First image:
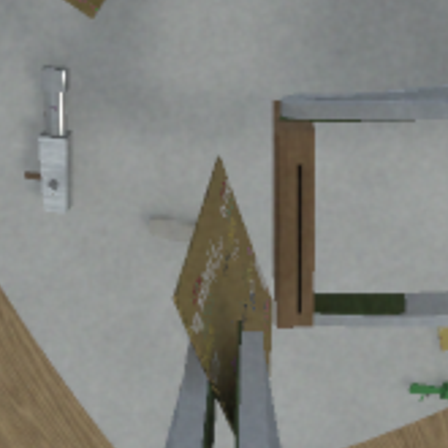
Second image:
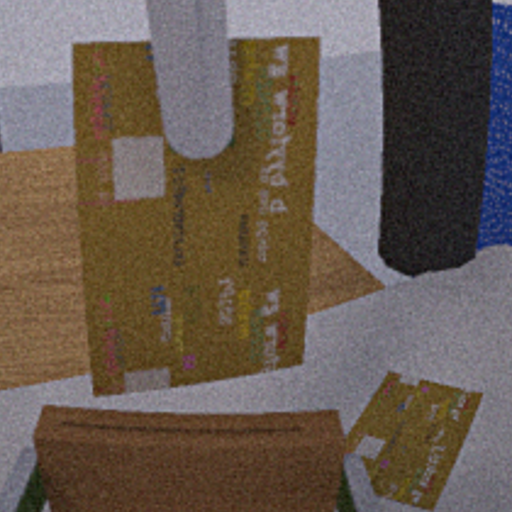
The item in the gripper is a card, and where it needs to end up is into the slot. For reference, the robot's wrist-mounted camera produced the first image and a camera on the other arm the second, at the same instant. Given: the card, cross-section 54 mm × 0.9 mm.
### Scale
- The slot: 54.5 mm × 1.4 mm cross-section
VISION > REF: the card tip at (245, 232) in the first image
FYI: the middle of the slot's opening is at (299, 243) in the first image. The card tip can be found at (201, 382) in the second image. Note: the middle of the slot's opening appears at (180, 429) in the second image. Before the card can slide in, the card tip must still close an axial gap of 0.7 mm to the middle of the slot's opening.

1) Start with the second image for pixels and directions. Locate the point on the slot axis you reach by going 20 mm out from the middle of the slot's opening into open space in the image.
(177, 364)

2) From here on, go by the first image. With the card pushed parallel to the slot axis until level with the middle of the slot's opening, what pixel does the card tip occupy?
(245, 231)

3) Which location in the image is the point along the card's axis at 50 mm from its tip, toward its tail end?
(233, 315)

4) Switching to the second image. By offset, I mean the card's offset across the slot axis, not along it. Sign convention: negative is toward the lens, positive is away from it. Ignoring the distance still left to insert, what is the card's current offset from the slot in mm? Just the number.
16

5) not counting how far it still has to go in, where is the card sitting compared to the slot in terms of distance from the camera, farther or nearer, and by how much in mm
farther, 16 mm

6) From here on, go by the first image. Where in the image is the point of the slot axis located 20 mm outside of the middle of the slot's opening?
(303, 273)

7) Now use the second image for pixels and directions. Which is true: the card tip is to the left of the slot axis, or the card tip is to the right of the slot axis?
Right

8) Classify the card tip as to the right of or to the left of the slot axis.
Right

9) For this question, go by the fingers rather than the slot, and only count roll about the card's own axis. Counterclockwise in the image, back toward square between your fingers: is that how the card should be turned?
No

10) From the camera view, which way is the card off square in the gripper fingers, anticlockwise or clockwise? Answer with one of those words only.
anticlockwise

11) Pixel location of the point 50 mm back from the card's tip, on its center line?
(201, 202)

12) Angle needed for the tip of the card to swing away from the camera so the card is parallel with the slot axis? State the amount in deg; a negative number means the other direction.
3

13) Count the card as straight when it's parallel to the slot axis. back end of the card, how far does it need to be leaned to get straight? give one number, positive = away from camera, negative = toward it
-3°

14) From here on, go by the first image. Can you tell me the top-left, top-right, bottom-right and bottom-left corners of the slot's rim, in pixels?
(297, 167), (302, 167), (301, 311), (296, 312)

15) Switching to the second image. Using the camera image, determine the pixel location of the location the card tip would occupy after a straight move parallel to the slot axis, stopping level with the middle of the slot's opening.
(201, 385)

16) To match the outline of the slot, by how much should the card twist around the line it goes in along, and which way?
Clockwise, 17°.

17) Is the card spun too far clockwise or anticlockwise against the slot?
anticlockwise
